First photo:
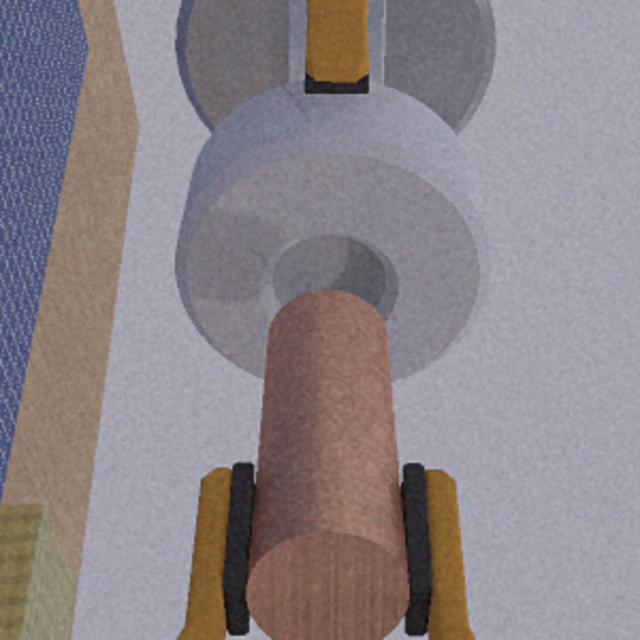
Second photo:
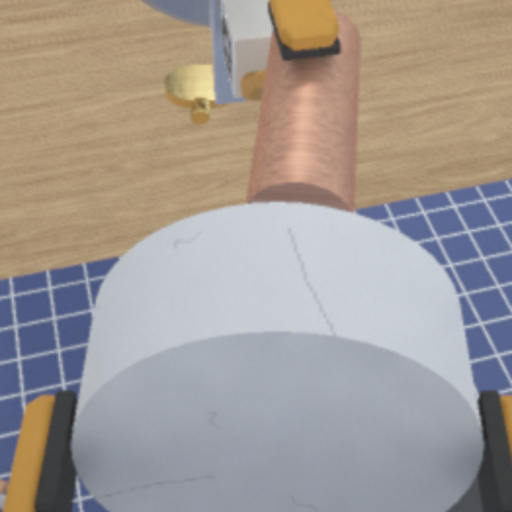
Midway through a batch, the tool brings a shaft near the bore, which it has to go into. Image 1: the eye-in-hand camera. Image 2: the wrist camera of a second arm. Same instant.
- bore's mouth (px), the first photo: (329, 289)
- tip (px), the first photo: (327, 341)
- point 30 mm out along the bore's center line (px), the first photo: (327, 433)
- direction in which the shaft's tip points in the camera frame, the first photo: [-0.01, -0.36, 0.93]
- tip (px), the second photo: (298, 221)
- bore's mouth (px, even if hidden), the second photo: (264, 320)
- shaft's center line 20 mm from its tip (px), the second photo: (307, 129)
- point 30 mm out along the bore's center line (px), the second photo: (266, 163)
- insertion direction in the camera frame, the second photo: [0.00, 0.59, -0.80]
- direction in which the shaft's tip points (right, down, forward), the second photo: [-0.09, 0.60, -0.80]
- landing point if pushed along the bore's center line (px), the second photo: (300, 321)
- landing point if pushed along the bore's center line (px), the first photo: (328, 262)
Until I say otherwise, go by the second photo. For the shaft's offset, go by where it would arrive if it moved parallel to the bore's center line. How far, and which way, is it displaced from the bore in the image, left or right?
5.0 mm right
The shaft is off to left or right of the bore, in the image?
Right
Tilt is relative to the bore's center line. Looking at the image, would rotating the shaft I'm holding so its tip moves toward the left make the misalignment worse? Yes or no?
Yes
